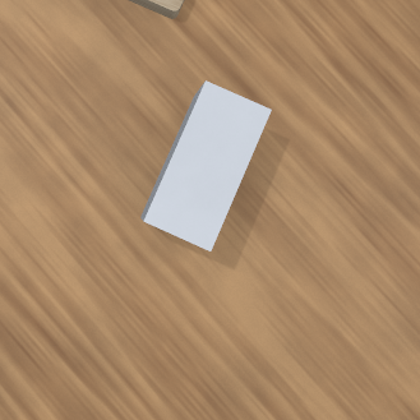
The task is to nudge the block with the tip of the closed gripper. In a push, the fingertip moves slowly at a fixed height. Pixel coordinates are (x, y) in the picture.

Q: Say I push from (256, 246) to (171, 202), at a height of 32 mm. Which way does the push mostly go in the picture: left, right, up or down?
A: left

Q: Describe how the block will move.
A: It slides, and turns clockwise by about 40° (seen from above).
